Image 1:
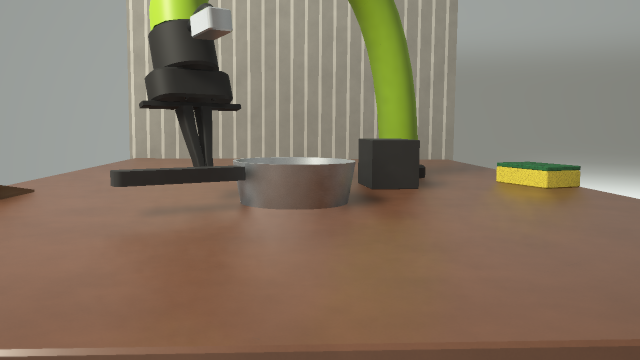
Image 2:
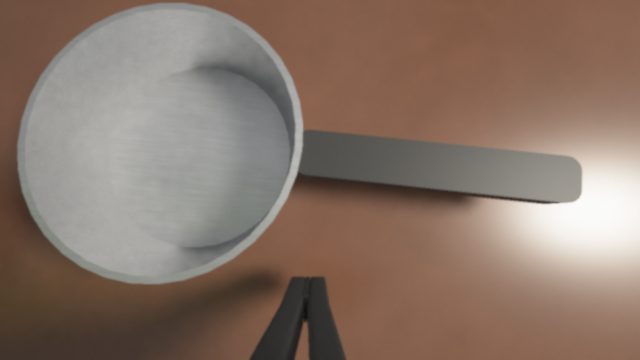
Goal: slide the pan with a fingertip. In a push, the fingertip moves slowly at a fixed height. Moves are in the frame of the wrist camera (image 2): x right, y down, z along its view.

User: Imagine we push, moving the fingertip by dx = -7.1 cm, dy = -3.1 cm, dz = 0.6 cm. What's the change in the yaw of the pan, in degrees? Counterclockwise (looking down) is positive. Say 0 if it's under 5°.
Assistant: -28

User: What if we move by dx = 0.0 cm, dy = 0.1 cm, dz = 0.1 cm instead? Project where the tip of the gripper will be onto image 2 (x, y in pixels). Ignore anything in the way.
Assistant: (308, 288)
